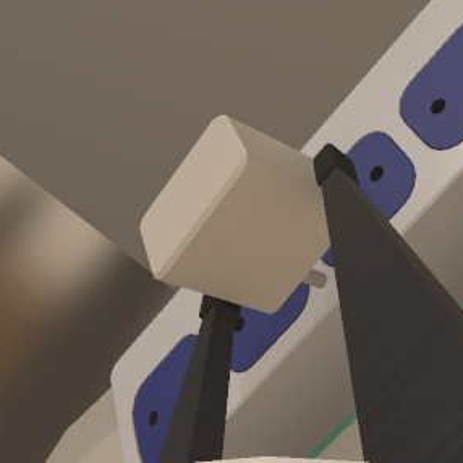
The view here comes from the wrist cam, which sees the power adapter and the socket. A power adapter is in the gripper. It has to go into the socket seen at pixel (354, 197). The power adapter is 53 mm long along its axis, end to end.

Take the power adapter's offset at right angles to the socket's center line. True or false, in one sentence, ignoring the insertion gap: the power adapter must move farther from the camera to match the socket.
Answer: True, it must move farther from the camera.
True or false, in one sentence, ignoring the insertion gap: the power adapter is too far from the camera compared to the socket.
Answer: False, it is not too far from the camera.
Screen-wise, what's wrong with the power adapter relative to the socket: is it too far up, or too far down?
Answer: It's too far down on the screen.
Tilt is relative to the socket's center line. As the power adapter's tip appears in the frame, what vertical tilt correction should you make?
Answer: Tip tilted down
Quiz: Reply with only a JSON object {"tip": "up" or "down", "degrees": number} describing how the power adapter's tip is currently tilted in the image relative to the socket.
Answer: {"tip": "up", "degrees": 3}
